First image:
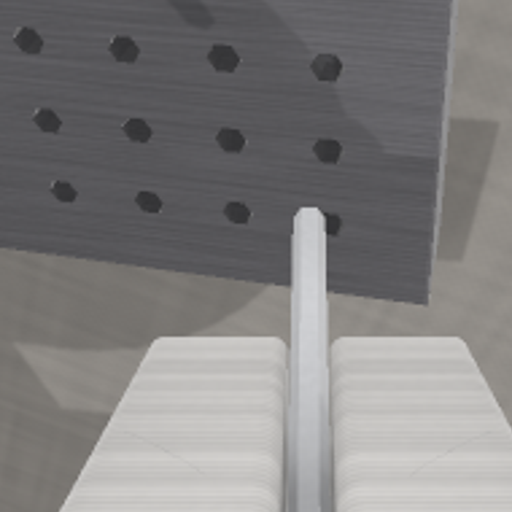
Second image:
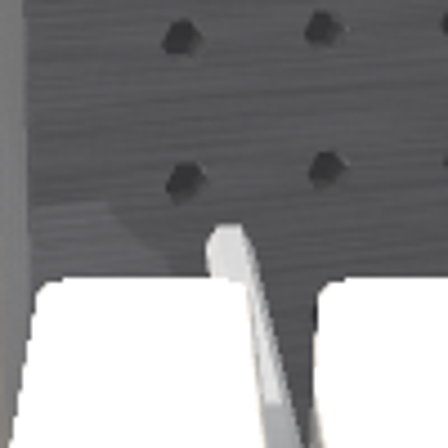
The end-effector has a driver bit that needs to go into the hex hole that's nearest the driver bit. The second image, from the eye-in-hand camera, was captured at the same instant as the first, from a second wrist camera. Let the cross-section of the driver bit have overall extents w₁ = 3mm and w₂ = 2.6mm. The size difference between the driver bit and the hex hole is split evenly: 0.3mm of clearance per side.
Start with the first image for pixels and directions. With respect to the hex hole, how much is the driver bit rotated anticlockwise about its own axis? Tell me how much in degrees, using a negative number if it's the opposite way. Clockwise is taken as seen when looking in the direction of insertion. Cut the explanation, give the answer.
-1
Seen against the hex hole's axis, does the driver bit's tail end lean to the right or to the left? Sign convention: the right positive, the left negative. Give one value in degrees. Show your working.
Tip at [309, 217]
30 mm back along its center line: [308, 495]
If it were straight, that would be at [220, 490]
The difference has a component of 85.2 px to the right
At about 14.34 px/mm, that's 85.2 / 14.34 = 5.9 mm
Its tail end leans asin(5.9 / 30) = 11° that way, so its tip points to the left
=> 11
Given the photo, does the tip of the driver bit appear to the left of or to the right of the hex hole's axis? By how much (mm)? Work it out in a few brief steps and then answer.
Tip at [309, 217], hex hole at [328, 151]
Gap along the axis ≈ 11.3 mm
Pushed straight in, it lands at [331, 148]
Its miss has a component of 2.2 px to the right
Scale that way ≈ 9.46 px/mm
Offset = 2.2 / 9.46 = 0.2 mm
=> Right, 0.2 mm
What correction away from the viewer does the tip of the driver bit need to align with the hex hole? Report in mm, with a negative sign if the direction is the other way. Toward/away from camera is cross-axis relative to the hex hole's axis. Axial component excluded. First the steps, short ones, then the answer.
The first image: tip at [309, 217], hex hole at [328, 151]
The second image: tip at [228, 245], hex hole at [188, 185]
Let g be the gap along the axis, d the offset away from the first image's camera, and s the offset to the right in the first image
s ≈ 0.2 mm
In the first image it looks 6.6 mm out along the axis: 0.61 g + 0.79 d = 6.6
In the second image it looks 4.4 mm out along the axis: 0.39 g - 0.56 d - 0.74 s = 4.4
Solving: g = 11.2 mm, d = -0.3 mm
=> 0.3
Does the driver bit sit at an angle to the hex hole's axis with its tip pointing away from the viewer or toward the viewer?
Away
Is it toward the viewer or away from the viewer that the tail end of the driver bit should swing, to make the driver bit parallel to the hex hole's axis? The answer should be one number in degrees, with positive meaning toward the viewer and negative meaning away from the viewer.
-4
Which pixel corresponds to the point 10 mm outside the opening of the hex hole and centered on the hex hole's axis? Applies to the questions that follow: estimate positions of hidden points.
[308, 210]
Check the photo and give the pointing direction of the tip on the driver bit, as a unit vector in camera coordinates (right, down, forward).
[0.00, -0.59, 0.81]
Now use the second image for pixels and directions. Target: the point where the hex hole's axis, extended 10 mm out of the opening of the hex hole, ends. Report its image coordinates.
[227, 232]
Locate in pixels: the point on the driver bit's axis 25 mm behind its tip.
[268, 437]
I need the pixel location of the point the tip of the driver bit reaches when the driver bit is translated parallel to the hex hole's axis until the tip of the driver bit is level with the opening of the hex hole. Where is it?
[184, 191]
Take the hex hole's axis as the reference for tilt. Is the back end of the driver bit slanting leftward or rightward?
It slants leftward.
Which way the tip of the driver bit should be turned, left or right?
It should be turned to the left.
